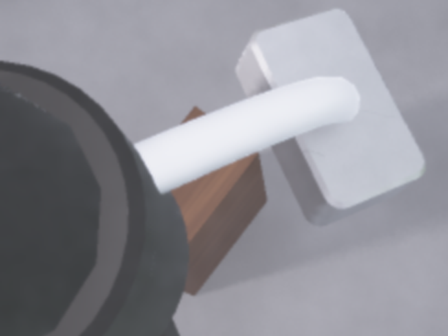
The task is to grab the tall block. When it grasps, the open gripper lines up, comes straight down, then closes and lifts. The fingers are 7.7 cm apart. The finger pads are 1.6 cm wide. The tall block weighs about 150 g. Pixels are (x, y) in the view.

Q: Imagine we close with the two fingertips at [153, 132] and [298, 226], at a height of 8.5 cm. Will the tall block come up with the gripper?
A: Yes.
